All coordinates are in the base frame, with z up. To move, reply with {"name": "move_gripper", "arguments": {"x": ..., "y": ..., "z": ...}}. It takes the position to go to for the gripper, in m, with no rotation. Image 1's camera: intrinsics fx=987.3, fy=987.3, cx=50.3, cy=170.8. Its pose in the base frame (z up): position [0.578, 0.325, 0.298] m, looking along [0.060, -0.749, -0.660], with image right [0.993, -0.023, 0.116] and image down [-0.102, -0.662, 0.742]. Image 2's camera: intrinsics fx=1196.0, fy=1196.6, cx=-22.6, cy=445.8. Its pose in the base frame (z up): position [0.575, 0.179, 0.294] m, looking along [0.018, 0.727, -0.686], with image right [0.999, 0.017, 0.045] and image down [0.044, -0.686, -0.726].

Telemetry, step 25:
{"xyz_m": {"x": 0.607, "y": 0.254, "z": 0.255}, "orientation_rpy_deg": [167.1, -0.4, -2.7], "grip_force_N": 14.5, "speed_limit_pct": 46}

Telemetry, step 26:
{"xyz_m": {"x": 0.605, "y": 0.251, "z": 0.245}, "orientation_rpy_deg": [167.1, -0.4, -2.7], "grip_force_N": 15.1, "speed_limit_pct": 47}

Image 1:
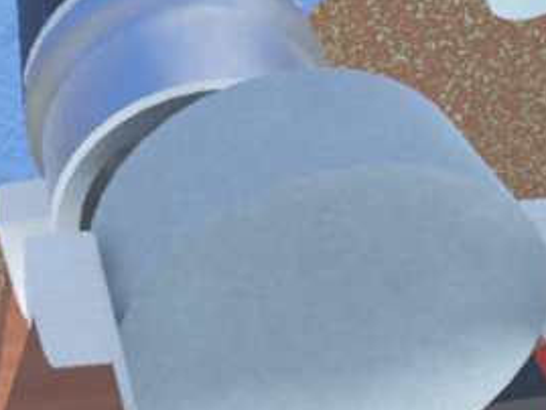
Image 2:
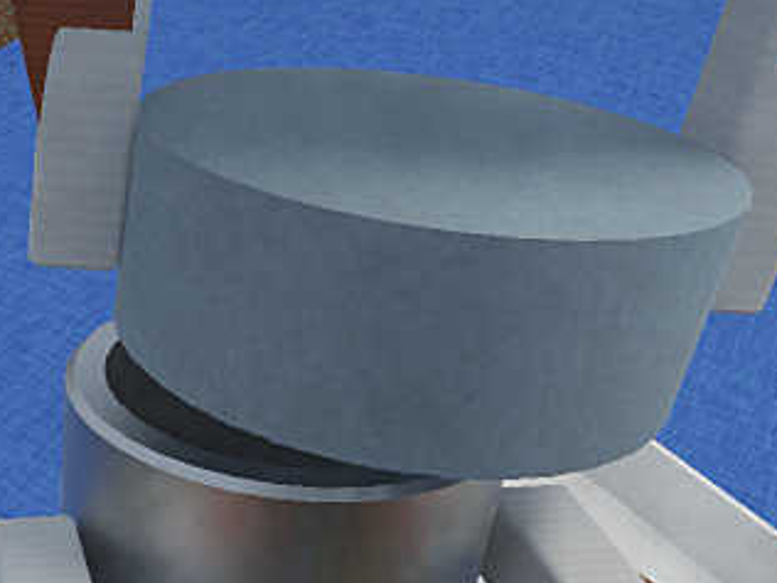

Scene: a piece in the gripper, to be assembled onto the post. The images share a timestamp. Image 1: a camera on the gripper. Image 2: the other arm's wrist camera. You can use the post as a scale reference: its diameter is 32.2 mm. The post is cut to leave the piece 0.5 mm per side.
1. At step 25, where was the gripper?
{"x": 0.607, "y": 0.254, "z": 0.255}
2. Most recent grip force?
15.1 N
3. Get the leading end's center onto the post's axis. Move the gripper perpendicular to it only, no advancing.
{"name": "move_gripper", "arguments": {"x": 0.599, "y": 0.251, "z": 0.245}}
